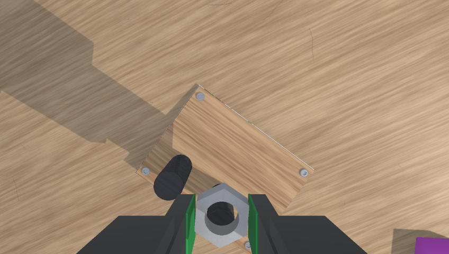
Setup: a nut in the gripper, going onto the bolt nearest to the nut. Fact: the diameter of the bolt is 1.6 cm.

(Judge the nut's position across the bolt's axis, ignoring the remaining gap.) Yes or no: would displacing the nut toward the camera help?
No
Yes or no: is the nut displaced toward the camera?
Yes
